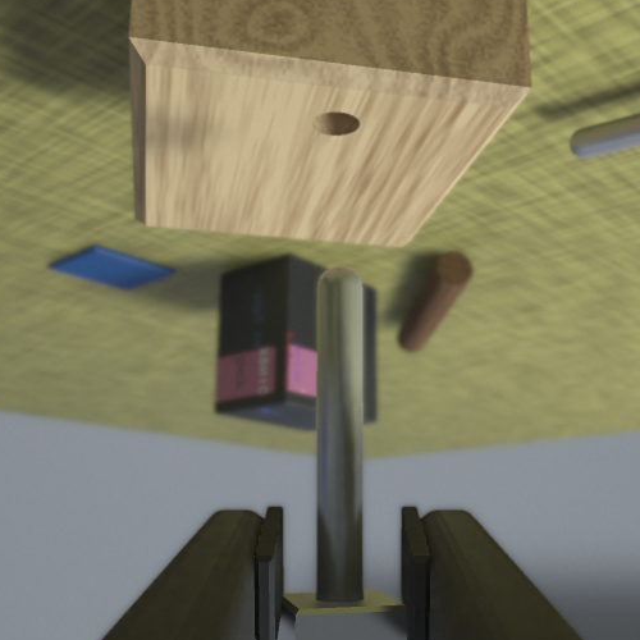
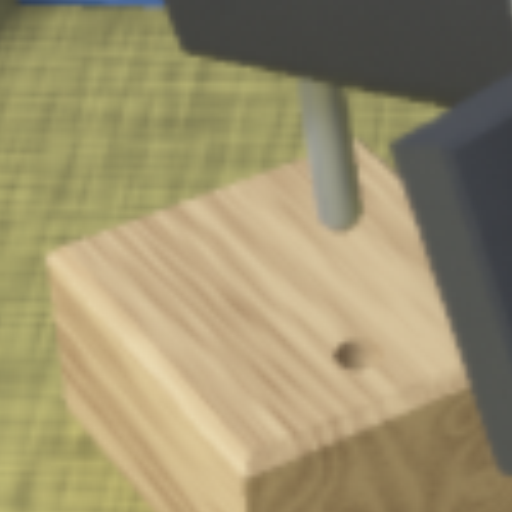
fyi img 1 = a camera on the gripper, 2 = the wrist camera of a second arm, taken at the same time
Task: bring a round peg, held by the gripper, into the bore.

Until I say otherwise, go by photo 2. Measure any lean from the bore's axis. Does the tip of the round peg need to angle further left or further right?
Further left
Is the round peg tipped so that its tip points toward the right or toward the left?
Its tip points toward the right.
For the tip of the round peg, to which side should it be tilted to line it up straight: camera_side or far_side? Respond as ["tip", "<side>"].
["tip", "far_side"]
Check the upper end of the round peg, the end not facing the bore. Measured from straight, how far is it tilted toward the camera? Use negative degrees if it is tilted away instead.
-5°
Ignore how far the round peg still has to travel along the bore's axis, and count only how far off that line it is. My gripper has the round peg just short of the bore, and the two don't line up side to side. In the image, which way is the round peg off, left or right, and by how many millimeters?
Left, 1 mm
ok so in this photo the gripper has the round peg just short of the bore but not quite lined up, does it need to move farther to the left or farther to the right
farther to the right
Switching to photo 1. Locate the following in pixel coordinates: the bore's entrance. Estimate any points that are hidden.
[336, 124]
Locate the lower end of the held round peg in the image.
[339, 266]
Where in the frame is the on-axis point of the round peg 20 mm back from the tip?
[339, 443]
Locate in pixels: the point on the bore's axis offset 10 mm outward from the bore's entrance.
[335, 201]
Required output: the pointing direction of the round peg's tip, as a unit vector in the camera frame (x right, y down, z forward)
[0.00, -0.99, 0.16]
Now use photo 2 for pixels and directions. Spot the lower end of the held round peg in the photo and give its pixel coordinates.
[342, 229]
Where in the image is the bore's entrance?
[358, 354]
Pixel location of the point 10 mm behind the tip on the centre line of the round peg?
[330, 150]
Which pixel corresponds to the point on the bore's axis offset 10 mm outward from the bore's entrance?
[355, 285]
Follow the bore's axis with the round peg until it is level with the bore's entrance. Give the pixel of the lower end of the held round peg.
[348, 352]
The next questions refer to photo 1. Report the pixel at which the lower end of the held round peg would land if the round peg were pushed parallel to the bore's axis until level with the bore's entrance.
[340, 128]
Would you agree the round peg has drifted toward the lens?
No
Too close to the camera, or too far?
Too far.
